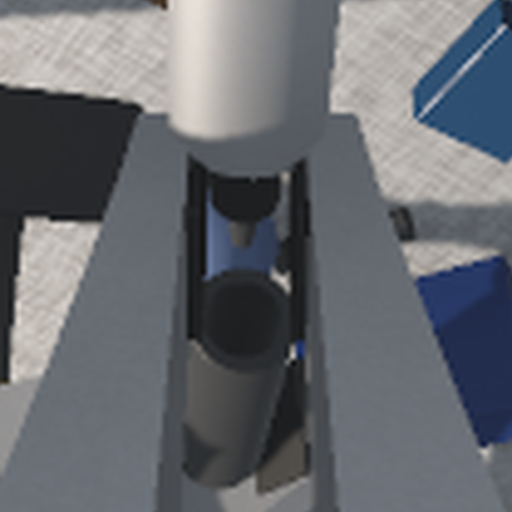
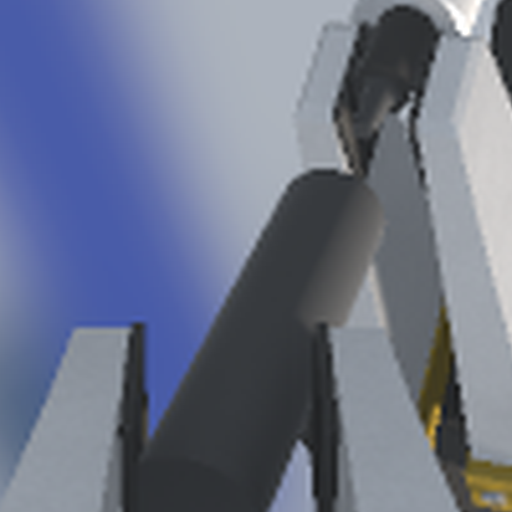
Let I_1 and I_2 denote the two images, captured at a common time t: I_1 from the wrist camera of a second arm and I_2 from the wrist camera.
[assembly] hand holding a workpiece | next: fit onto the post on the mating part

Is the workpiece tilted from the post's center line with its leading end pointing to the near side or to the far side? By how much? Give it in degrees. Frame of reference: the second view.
9.2° to the far side
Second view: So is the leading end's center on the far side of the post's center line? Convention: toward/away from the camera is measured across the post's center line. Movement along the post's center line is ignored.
Yes
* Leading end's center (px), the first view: [243, 319]
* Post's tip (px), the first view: [242, 238]
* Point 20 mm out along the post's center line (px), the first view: [238, 325]
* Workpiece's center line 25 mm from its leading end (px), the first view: [230, 385]
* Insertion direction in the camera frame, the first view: [0.01, -0.70, -0.72]
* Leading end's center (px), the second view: [332, 214]
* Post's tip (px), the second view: [362, 131]
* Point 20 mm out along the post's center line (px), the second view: [317, 232]
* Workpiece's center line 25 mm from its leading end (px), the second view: [276, 333]
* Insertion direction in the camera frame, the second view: [0.33, -0.62, 0.71]
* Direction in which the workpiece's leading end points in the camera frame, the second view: [0.31, -0.49, 0.82]
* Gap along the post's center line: 13.0 mm
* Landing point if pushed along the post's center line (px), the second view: [361, 149]
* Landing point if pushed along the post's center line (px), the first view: [246, 261]
